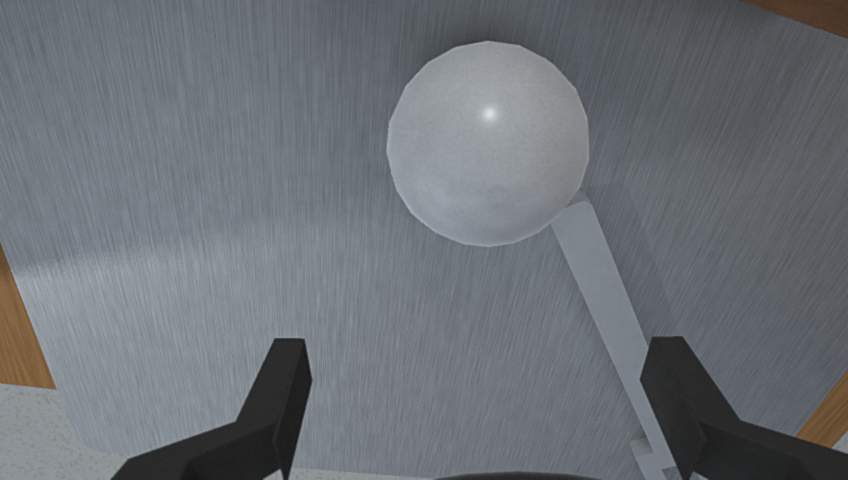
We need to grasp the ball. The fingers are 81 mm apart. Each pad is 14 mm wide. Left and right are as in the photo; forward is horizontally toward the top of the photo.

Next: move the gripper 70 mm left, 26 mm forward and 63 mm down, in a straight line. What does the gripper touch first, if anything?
The ball
